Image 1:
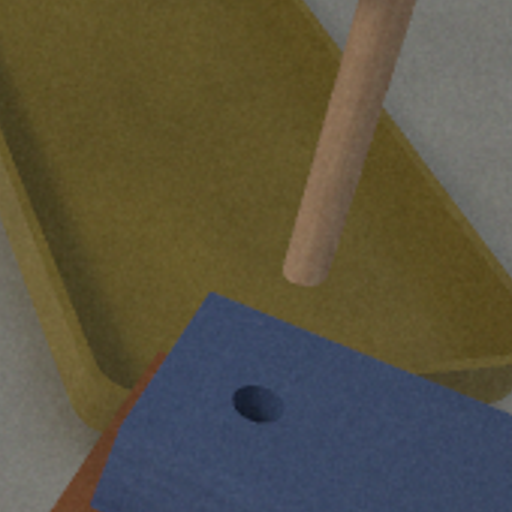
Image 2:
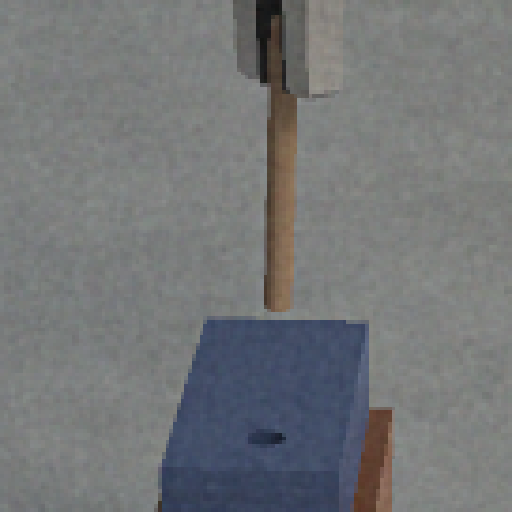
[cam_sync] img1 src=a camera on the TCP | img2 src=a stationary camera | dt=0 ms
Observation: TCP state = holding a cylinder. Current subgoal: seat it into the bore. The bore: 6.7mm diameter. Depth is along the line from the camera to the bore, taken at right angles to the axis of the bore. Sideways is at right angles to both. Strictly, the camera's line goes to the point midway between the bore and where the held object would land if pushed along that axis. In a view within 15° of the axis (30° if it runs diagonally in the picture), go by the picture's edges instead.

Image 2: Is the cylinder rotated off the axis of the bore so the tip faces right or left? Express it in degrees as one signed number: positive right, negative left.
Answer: -2

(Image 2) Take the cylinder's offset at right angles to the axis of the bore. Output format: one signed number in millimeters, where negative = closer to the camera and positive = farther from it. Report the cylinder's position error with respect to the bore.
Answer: -2.4

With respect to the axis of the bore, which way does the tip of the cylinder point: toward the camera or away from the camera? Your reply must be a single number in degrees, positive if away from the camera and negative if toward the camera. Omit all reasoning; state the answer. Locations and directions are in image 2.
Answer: 7

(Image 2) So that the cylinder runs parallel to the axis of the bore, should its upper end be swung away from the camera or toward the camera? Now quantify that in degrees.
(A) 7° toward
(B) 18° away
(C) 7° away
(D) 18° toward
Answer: C
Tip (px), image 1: (305, 271)
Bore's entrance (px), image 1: (258, 404)
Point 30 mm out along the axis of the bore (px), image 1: (347, 237)
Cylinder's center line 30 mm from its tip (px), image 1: (374, 42)
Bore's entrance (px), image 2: (266, 438)
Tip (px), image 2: (277, 305)
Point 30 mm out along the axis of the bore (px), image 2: (264, 275)
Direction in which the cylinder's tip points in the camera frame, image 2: [0.01, 0.85, 0.52]
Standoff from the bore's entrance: 25.4 mm
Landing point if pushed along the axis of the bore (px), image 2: (279, 443)
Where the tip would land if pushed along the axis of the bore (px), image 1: (235, 408)

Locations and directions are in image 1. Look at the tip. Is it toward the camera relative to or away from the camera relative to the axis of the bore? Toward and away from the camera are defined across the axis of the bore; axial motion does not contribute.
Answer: Toward
